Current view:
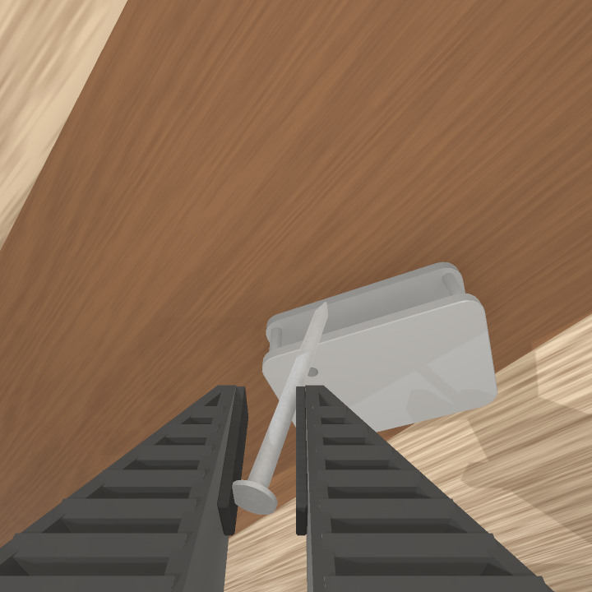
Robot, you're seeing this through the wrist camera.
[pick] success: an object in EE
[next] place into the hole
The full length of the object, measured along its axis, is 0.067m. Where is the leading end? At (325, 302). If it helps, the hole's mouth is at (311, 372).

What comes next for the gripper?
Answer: Tilt the object's rear end 15.5 degrees to the right, pivoting on its leading end. Move the object 6.6 mm to the left and 38.8 mm further from the camera. Then push it straight in.

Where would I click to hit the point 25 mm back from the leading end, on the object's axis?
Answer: (306, 353)

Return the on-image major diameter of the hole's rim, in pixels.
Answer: 13

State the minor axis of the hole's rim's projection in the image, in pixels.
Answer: 9

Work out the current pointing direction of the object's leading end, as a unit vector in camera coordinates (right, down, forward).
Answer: [0.27, -0.54, 0.79]

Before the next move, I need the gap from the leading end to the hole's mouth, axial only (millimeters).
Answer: 7.9

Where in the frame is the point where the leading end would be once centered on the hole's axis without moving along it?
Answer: (312, 387)

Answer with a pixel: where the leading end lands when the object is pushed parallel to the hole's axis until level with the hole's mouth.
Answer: (324, 289)
